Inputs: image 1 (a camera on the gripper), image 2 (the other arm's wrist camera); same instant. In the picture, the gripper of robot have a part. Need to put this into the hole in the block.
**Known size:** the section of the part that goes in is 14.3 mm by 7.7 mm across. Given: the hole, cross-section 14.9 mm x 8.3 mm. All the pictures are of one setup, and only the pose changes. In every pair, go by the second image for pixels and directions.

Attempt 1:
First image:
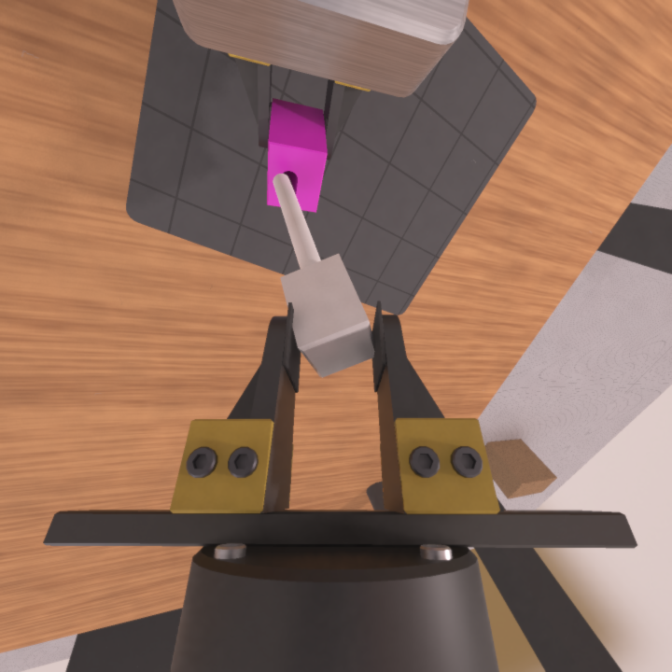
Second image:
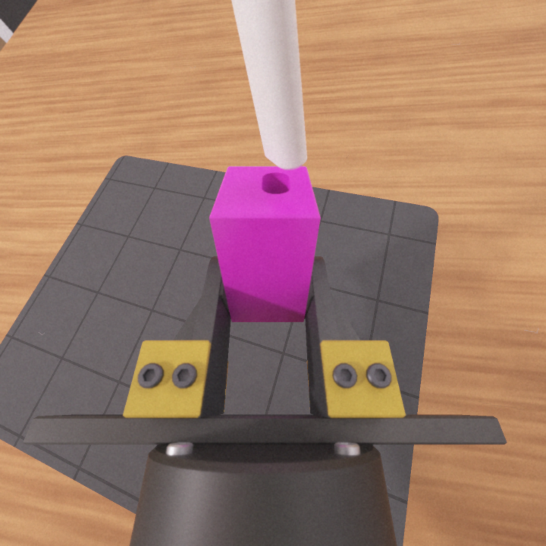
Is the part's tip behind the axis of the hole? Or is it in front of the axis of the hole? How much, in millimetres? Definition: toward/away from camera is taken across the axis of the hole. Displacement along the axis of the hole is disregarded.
in front, 3.2 mm
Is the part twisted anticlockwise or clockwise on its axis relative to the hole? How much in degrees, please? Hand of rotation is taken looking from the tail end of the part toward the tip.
anticlockwise, 27°
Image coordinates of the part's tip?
(285, 158)
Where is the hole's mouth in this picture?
(275, 182)
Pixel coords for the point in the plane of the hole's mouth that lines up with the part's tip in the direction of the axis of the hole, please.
(284, 187)

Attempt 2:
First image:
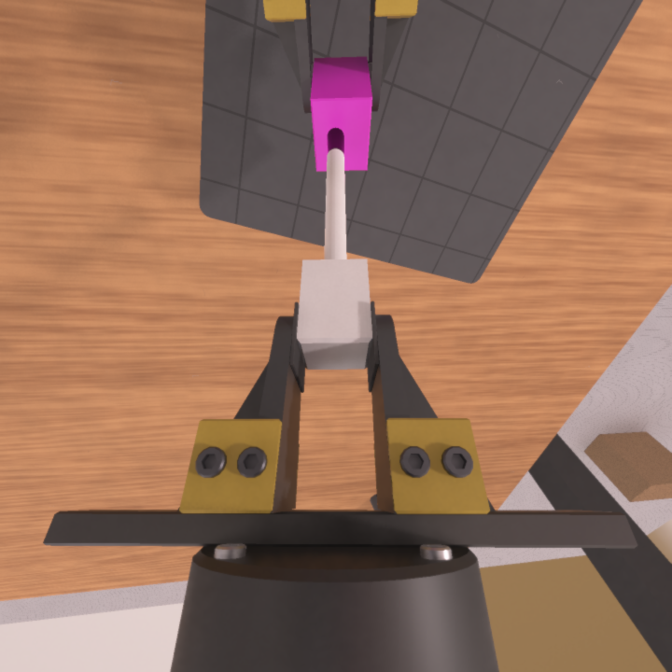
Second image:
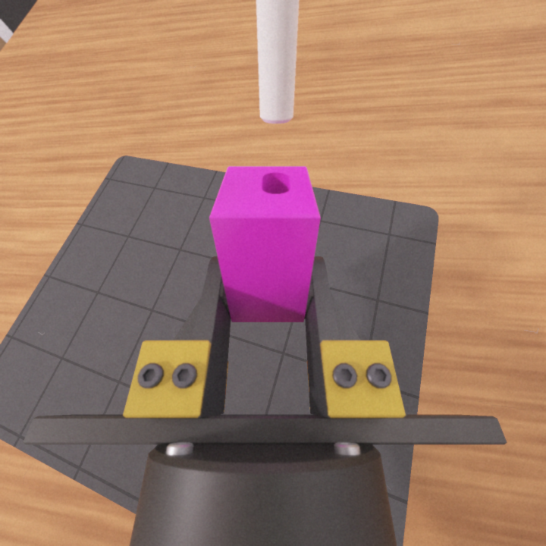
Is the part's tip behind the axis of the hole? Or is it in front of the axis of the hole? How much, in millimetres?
0.0 mm
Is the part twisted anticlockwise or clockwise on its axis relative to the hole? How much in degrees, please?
0°
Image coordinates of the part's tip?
(276, 117)
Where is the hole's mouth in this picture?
(275, 182)
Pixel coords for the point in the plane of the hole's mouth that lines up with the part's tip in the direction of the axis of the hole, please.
(275, 182)

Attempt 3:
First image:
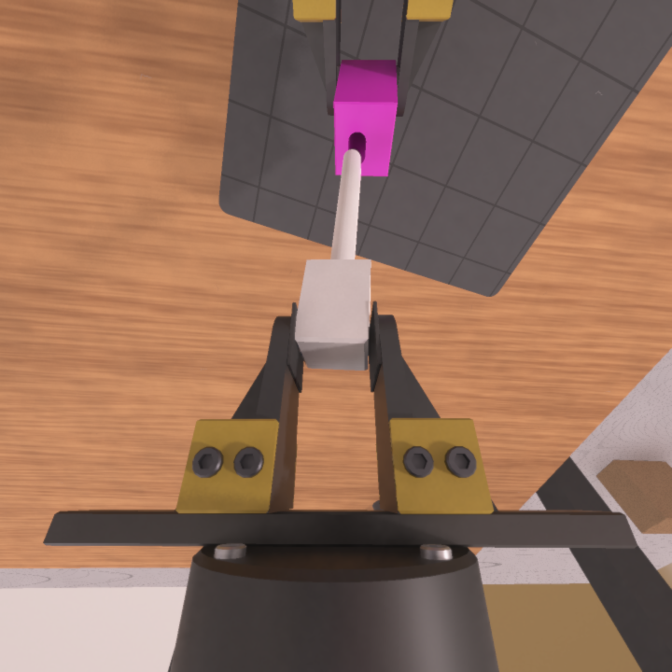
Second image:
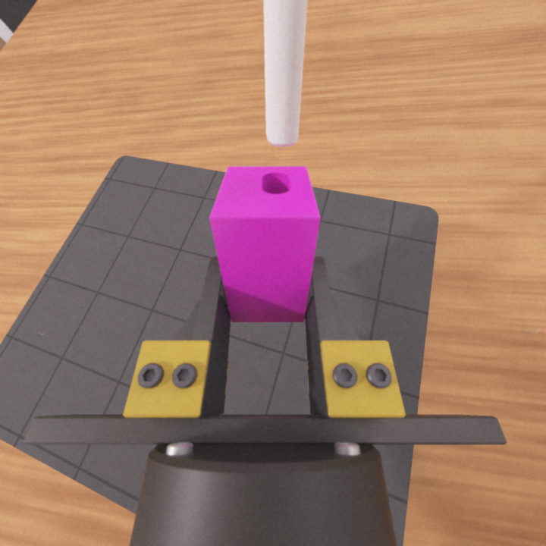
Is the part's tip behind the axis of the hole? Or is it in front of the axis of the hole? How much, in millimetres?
behind, 1.0 mm
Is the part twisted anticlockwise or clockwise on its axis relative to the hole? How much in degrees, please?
anticlockwise, 4°
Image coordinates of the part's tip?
(281, 139)
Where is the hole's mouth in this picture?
(275, 182)
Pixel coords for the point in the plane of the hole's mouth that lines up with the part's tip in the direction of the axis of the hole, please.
(280, 181)

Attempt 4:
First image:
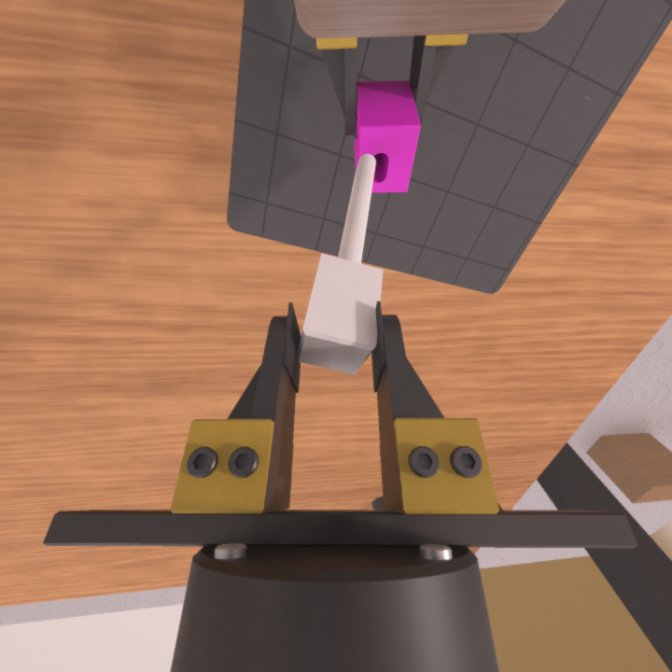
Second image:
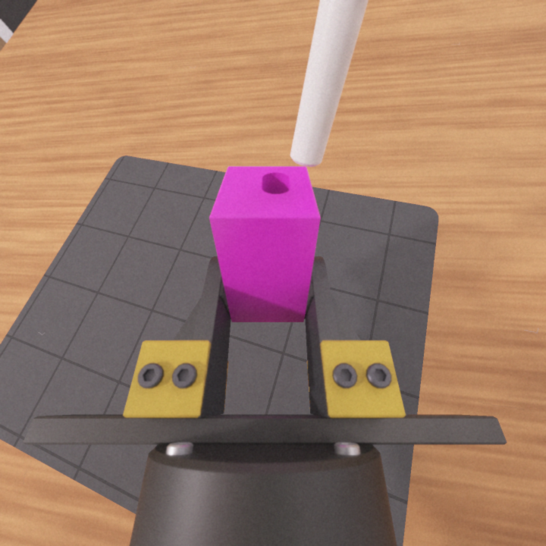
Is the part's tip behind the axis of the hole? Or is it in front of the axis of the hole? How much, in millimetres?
in front, 4.7 mm
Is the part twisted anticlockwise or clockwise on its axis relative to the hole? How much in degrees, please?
clockwise, 13°
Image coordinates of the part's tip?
(306, 156)
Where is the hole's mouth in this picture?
(275, 182)
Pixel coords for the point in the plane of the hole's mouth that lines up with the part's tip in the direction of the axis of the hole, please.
(303, 190)
